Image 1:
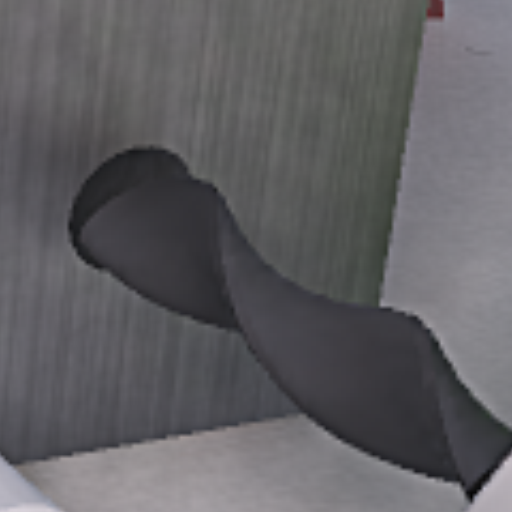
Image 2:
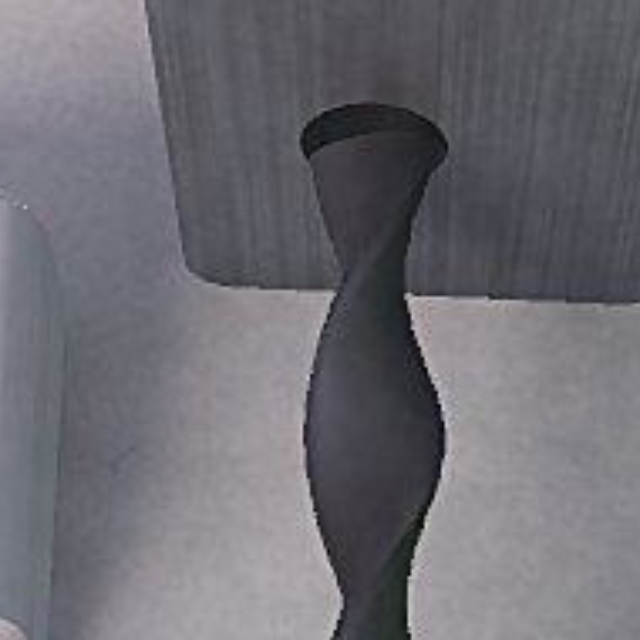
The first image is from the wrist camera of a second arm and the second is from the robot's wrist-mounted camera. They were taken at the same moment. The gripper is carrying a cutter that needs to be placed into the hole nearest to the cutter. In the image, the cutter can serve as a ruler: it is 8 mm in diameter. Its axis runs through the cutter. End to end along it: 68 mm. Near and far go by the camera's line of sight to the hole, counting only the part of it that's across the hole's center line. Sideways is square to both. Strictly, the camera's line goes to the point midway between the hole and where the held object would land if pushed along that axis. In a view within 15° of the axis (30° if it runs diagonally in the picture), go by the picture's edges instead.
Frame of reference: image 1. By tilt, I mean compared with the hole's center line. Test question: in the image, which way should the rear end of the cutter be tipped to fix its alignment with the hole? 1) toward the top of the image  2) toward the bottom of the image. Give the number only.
2
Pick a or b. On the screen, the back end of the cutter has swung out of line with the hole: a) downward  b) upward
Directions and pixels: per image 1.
b
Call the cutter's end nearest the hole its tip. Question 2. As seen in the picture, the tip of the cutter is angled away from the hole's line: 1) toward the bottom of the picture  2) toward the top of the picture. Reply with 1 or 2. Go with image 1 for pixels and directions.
1
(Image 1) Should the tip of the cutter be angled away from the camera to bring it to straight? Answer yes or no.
yes
